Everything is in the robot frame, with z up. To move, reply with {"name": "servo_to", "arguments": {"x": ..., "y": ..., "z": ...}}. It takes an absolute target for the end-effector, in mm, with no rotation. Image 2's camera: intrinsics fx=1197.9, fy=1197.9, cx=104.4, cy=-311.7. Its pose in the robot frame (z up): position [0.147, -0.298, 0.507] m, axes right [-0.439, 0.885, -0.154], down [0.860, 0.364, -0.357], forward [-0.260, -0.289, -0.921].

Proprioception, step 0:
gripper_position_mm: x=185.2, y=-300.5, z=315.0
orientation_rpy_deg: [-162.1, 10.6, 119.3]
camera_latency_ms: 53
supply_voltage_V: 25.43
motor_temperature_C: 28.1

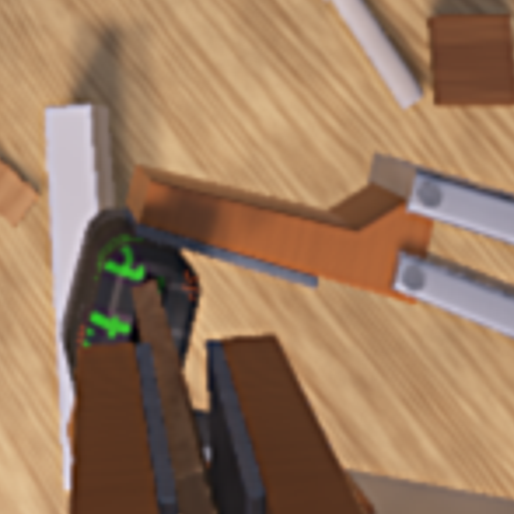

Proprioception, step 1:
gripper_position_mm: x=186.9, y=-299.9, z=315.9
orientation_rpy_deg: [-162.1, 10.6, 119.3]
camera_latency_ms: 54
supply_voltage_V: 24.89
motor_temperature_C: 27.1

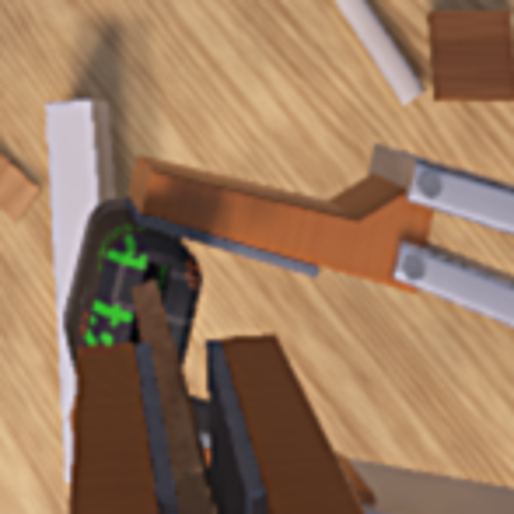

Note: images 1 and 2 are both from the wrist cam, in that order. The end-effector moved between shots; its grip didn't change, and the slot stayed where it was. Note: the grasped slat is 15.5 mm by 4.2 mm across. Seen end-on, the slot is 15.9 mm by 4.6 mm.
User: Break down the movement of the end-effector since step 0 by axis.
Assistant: x=1.7, y=0.6, z=0.9
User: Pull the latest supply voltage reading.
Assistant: 24.89 V
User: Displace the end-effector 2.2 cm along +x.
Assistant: {"name": "servo_to", "arguments": {"x": 208.9, "y": -299.9, "z": 315.9}}
